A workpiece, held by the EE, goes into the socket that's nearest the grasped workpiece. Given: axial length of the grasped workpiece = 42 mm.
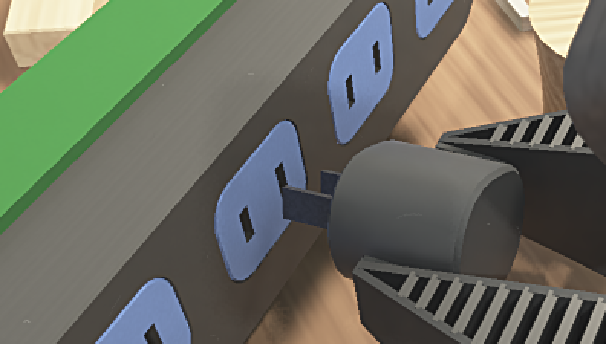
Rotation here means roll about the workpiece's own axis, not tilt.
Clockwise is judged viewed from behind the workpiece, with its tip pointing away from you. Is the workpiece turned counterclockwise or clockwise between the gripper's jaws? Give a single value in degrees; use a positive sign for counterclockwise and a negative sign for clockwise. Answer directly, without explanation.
-25.4
